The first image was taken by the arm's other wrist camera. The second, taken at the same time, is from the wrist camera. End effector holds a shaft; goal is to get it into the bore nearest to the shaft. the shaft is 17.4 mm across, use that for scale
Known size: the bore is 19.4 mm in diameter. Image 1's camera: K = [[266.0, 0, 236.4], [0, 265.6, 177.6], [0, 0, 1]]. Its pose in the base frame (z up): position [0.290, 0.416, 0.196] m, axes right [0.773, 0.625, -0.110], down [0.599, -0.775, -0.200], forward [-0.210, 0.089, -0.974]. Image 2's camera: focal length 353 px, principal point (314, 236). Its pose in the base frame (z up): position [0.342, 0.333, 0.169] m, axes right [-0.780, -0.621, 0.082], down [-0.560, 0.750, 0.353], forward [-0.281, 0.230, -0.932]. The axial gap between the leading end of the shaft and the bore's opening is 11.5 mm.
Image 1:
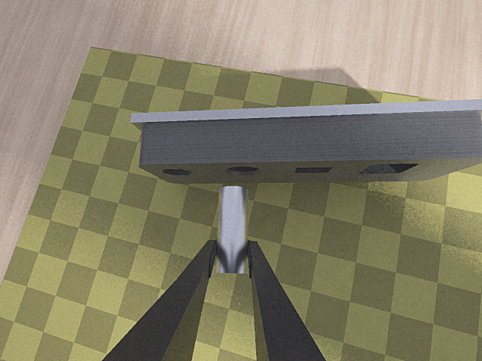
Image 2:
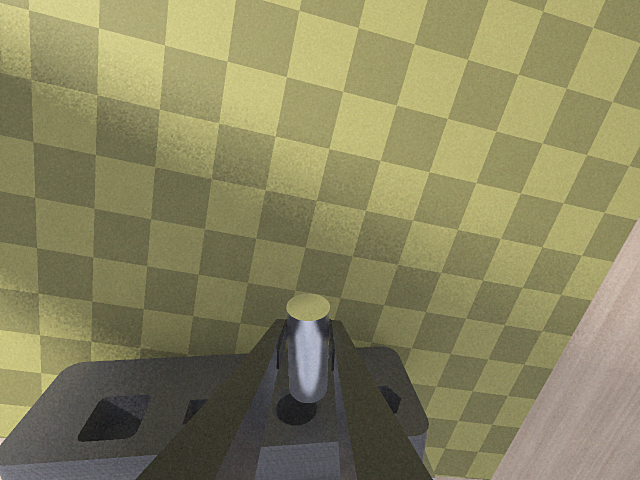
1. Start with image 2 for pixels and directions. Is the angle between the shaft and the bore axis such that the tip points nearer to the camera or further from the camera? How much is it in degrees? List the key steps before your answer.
Tip at (308, 386)
30 mm back along its center line: (308, 336)
If it were straight, that would be at (307, 331)
The difference has a component of 4.9 px nearer to the camera
At about 1.45 px/mm, that's 4.9 / 1.45 = 3.4 mm
Its tail end leans asin(3.4 / 30) = 7° that way, so its tip points further from the camera
Answer: Further, 7°
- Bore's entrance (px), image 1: (243, 171)
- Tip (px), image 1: (233, 190)
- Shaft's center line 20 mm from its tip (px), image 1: (232, 224)
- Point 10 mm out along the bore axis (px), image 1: (242, 187)
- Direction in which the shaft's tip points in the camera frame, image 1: [0.02, -0.95, 0.31]
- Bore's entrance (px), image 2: (296, 404)
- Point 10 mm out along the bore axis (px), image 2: (296, 388)
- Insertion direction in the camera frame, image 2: [0.00, 0.94, 0.35]
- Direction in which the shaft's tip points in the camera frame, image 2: [-0.01, 0.89, 0.46]
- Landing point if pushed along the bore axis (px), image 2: (308, 405)
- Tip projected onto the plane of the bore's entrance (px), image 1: (233, 171)

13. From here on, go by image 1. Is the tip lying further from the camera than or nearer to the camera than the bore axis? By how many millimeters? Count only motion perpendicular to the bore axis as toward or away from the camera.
Nearer, 0.4 mm

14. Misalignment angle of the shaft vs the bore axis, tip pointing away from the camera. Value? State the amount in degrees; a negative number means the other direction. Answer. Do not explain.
+7

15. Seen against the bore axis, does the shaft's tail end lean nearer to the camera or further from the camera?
Nearer
